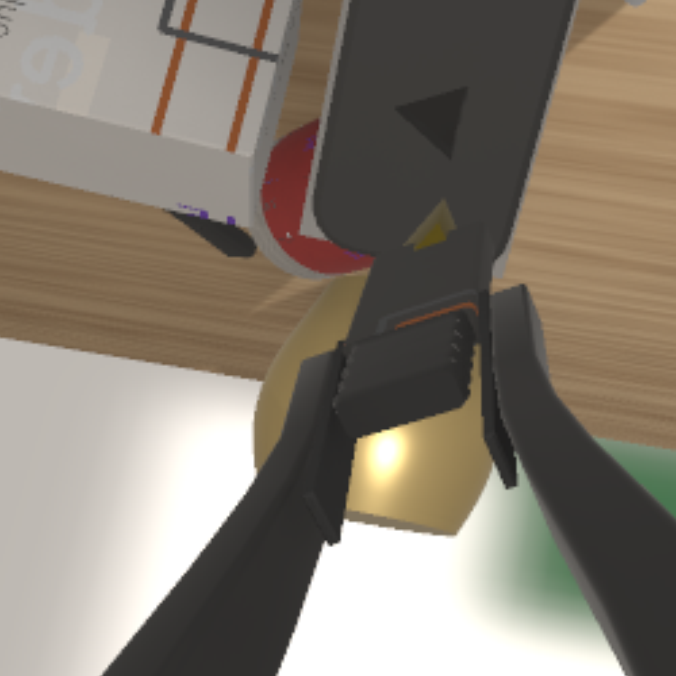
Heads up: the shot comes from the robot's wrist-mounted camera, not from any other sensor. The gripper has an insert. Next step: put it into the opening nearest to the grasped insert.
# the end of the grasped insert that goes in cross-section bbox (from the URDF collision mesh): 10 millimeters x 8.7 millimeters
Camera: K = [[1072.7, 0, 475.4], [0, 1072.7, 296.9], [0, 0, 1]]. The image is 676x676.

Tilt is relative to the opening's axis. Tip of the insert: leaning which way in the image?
Right

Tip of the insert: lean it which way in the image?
Left

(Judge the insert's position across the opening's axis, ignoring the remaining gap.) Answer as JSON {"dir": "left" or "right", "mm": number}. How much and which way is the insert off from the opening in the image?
{"dir": "right", "mm": 1.1}

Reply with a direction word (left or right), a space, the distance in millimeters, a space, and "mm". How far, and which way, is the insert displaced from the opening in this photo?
right 1.1 mm

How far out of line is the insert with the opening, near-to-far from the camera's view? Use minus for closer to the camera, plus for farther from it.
+8.9 mm

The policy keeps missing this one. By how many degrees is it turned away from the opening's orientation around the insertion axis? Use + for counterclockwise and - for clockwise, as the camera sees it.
34.5°

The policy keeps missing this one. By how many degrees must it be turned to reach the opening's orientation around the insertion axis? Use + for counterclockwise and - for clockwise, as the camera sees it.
-34.5°
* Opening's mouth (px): [437, 118]
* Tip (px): [438, 235]
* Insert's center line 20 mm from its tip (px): [423, 299]
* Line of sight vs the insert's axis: 22.8°
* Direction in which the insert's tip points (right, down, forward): [0.05, -0.43, 0.90]
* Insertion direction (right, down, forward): [-0.01, -0.42, 0.91]
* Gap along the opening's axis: 27.2 mm
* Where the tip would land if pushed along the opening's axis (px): [441, 173]
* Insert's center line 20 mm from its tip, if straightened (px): [434, 297]
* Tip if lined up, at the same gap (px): [433, 173]
